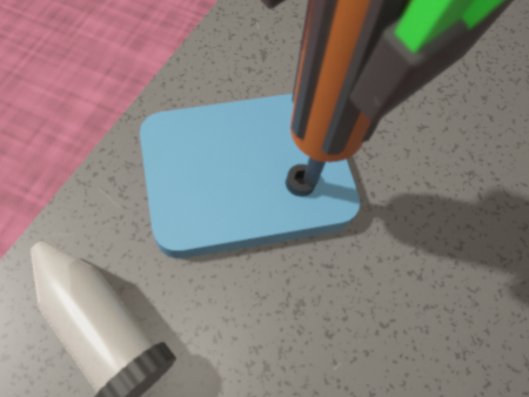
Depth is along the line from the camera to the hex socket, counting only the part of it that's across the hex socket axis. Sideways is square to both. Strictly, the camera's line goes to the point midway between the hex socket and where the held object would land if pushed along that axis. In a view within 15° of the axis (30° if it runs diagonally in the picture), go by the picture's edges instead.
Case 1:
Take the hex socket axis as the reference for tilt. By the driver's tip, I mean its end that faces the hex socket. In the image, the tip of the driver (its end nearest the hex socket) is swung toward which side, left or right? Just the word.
right
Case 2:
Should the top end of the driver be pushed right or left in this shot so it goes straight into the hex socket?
Right.
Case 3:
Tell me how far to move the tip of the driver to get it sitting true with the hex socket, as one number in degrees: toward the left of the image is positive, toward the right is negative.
2°
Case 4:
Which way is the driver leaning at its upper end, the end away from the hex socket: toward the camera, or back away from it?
Toward the camera
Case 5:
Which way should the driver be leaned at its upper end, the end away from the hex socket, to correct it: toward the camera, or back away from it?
Back away from it
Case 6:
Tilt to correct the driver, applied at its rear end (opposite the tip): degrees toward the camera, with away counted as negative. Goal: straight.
-5°
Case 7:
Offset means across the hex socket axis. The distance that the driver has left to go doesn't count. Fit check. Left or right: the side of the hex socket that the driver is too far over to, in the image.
Right
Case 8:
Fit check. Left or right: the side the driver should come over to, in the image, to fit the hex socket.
Left
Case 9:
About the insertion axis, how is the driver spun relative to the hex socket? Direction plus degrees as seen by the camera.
CCW 7°
